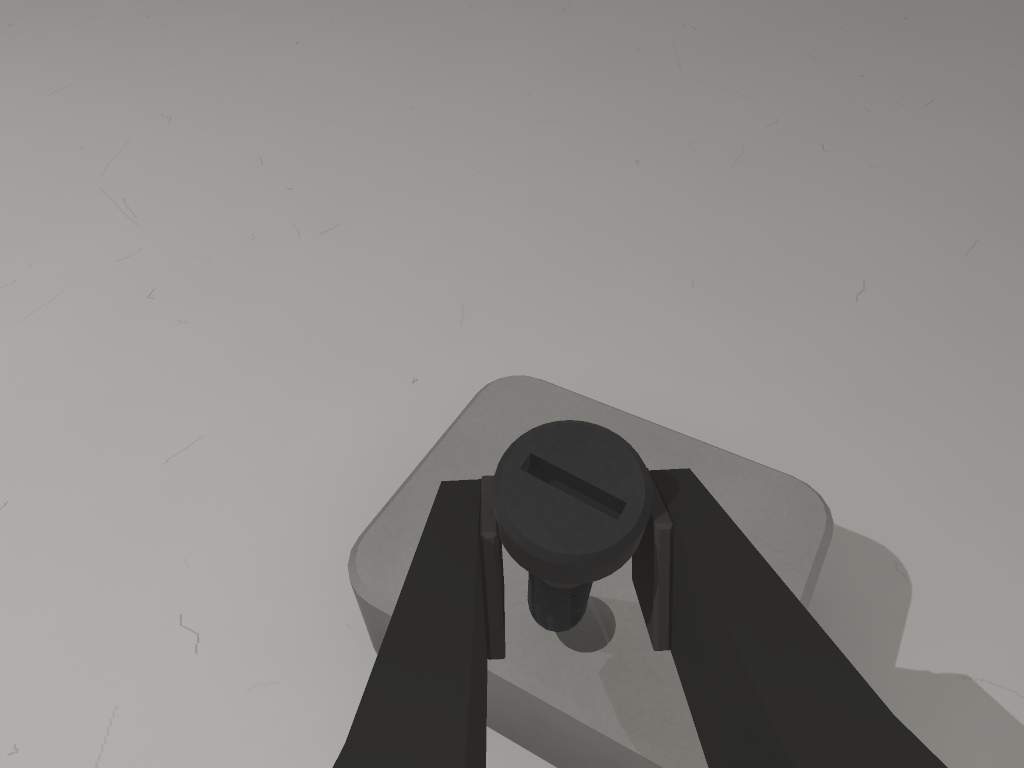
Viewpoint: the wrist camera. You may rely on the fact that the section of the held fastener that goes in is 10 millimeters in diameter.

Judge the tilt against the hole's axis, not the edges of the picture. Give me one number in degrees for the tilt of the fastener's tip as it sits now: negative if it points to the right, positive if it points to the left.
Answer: +2°
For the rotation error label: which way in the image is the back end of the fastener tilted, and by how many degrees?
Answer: Right, 2°
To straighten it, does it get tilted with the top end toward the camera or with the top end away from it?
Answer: Top away
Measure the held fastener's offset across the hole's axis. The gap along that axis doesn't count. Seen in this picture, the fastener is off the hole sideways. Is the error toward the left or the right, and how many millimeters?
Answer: Toward the left, 4.9 mm
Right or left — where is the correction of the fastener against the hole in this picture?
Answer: Right
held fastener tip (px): (556, 603)
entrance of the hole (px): (584, 623)
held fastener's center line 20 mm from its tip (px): (562, 562)
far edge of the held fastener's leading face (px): (558, 575)
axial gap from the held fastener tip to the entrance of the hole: 7.2 mm
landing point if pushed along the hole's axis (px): (556, 623)
